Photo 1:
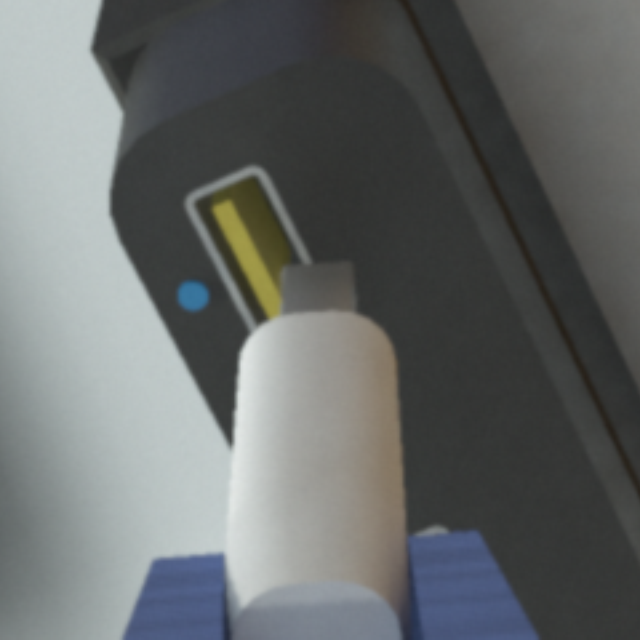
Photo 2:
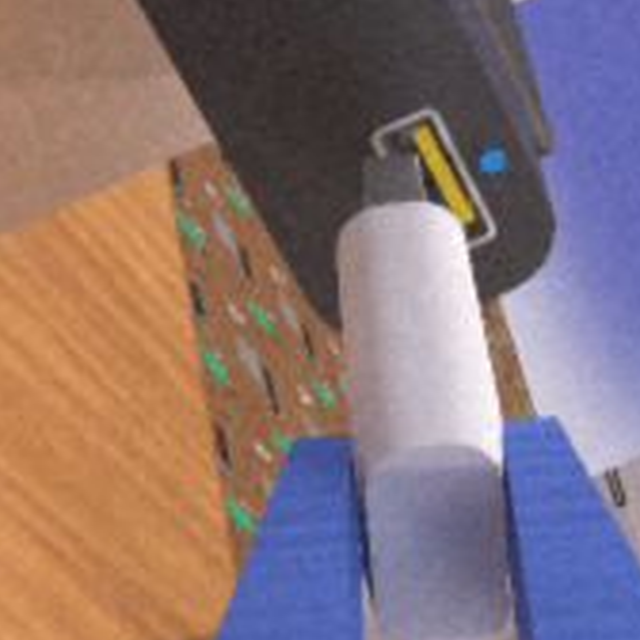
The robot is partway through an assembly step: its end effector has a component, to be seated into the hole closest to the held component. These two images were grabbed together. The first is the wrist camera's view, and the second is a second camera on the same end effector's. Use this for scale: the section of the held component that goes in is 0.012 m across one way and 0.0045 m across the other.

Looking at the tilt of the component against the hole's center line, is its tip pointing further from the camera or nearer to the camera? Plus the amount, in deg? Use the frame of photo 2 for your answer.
0°
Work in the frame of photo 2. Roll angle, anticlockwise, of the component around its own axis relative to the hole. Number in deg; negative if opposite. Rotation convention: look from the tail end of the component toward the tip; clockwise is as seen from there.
-21
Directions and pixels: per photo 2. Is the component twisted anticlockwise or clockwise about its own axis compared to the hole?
Clockwise
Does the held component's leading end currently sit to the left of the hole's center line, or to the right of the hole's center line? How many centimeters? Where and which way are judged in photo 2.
Left, 0.4 cm
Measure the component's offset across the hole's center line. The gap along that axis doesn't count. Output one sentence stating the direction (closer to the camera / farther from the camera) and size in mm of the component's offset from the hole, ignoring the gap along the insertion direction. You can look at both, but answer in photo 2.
The component is 2 mm closer to the camera.
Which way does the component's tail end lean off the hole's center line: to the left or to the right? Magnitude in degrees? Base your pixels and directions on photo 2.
Right, 1°
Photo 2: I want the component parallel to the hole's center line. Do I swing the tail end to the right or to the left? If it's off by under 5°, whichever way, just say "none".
none
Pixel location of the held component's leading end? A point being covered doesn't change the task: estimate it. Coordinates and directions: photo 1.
[323, 348]
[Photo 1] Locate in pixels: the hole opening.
[263, 263]
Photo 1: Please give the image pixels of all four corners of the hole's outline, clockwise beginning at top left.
[191, 200], [256, 171], [334, 324], [270, 352]
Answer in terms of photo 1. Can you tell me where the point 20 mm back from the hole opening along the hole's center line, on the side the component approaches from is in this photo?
[261, 403]
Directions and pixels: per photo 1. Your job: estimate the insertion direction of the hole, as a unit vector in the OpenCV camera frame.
[-0.05, -0.28, 0.96]
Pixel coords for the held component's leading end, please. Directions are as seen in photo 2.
[393, 223]
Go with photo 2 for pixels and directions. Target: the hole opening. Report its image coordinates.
[434, 185]
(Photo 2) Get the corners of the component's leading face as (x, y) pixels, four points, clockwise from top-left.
[359, 156], [417, 151], [426, 287], [369, 293]
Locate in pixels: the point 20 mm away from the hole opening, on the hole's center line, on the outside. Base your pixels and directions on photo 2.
[453, 312]
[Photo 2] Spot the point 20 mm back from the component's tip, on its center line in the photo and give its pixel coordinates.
[413, 365]
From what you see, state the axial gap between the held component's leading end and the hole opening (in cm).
0.9 cm
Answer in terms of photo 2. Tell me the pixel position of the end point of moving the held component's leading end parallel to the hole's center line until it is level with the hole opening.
[387, 168]
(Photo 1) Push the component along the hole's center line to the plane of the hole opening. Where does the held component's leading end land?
[321, 285]
